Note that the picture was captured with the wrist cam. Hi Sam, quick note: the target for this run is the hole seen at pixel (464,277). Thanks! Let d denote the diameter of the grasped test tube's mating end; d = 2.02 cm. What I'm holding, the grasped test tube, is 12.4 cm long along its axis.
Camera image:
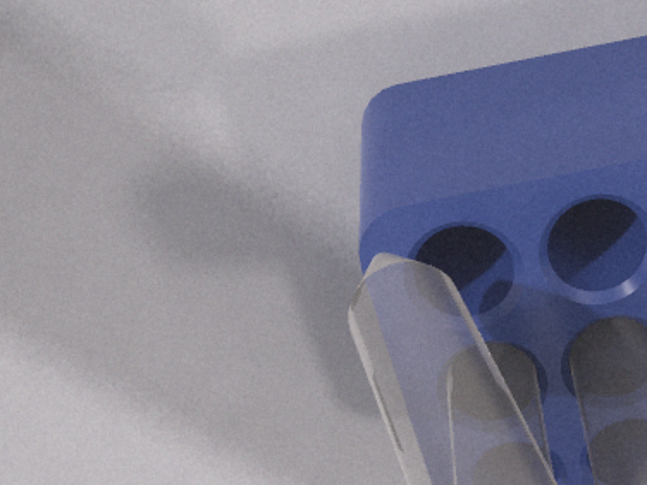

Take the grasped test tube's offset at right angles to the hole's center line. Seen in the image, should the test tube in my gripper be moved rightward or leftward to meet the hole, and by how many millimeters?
Rightward, 15.4 mm

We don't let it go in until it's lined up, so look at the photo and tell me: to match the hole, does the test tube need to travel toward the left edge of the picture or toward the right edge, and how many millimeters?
Toward the right edge, 15.4 mm

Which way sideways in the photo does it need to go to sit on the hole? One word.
right

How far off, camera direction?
10.8 mm too close to the camera.

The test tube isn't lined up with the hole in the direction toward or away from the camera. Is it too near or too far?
Too near

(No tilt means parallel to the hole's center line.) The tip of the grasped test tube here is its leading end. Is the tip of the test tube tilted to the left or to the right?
The tip is tilted to the left.

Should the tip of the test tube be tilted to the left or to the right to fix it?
The tip should be tilted to the right.

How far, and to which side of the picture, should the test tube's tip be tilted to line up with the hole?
12° to the right
